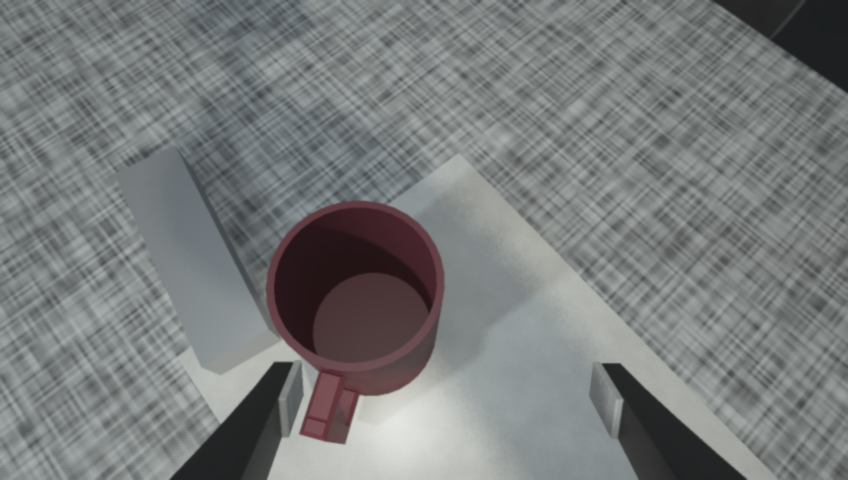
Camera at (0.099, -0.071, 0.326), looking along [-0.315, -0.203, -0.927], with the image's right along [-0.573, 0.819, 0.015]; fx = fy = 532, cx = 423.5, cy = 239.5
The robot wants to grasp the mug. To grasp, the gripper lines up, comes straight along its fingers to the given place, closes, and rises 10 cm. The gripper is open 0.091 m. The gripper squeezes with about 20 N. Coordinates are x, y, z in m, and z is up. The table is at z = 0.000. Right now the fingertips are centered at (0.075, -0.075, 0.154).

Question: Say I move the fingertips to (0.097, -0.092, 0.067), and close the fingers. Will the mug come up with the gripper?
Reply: Yes

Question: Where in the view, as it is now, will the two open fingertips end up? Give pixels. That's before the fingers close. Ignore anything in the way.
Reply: (280, 422) and (478, 422)

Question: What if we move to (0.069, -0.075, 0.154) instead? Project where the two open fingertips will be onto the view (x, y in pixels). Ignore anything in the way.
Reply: (313, 363) and (598, 364)

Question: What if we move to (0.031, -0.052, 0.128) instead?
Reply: (439, 326) and (679, 327)

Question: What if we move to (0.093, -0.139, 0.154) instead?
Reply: (117, 310) and (394, 311)

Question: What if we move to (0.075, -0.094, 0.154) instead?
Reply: (258, 343) and (540, 345)

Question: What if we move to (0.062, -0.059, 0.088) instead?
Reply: (381, 396) and (591, 397)

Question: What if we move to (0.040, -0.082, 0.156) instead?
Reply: (351, 277) and (622, 279)
